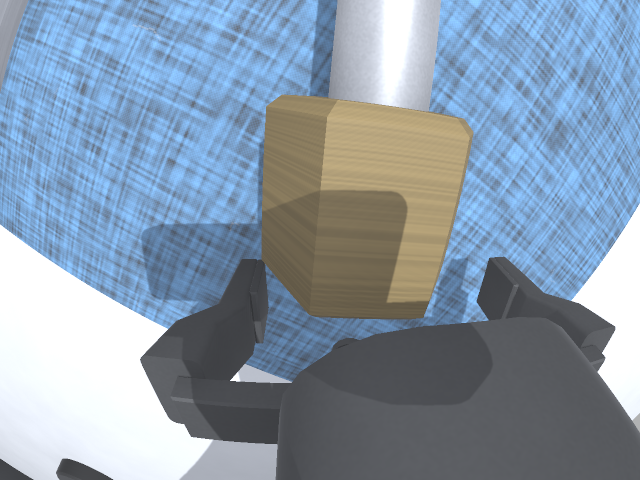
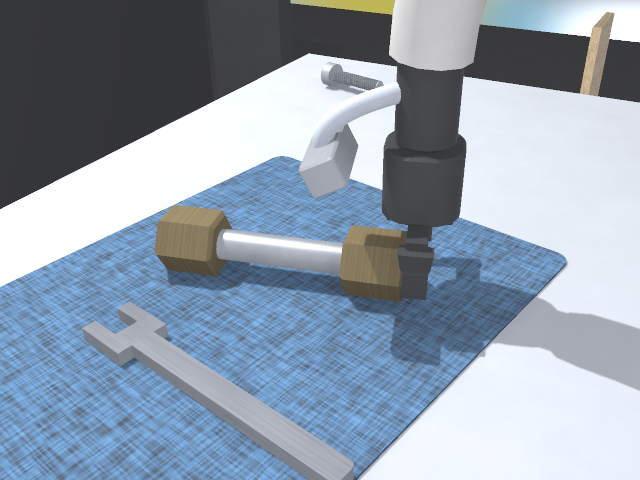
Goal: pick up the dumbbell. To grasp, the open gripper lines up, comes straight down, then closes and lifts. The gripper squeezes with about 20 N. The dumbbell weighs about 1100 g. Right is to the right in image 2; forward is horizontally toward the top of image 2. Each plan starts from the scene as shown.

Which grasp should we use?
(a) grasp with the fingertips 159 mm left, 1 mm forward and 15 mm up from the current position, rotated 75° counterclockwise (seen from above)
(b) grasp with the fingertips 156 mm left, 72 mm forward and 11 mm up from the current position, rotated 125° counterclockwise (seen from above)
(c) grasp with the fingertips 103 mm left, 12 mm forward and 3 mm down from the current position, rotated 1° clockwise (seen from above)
(c)

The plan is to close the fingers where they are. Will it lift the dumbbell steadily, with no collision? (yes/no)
no

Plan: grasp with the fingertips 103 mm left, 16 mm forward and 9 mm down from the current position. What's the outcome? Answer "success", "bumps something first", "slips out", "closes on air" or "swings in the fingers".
success
